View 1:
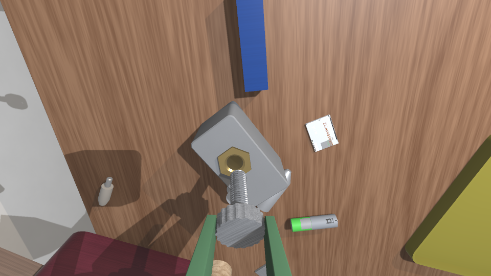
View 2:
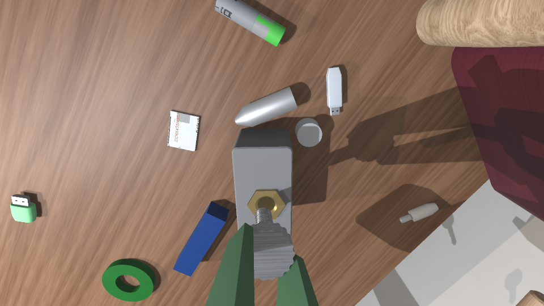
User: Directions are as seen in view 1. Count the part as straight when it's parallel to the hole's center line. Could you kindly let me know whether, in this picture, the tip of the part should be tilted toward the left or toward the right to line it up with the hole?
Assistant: The tip should be tilted toward the right.
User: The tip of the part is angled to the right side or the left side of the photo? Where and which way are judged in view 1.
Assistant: It is angled to the left side.
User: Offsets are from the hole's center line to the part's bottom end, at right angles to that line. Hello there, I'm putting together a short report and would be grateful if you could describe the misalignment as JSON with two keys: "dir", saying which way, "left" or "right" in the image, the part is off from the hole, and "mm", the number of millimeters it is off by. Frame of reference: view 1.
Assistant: {"dir": "right", "mm": 3.2}
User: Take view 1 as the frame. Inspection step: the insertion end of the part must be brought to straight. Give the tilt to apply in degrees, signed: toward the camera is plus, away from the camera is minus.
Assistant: -11°
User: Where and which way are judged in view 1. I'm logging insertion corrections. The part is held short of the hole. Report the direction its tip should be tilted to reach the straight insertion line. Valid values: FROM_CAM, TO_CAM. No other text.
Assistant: FROM_CAM
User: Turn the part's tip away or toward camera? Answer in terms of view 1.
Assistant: away
